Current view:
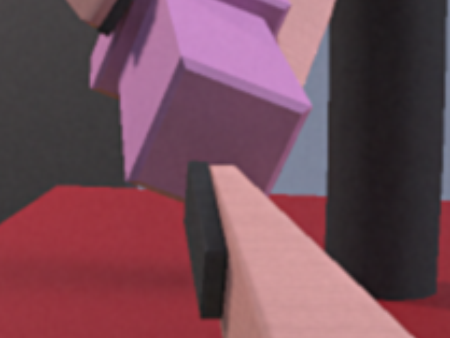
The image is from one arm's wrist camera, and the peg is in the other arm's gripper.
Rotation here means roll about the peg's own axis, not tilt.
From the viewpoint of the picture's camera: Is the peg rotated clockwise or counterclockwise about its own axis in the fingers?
counterclockwise
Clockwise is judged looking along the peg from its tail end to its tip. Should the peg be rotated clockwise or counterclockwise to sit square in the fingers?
counterclockwise
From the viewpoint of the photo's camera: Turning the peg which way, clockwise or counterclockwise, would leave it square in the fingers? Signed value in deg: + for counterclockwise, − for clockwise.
-10
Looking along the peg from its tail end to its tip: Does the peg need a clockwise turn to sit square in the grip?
no
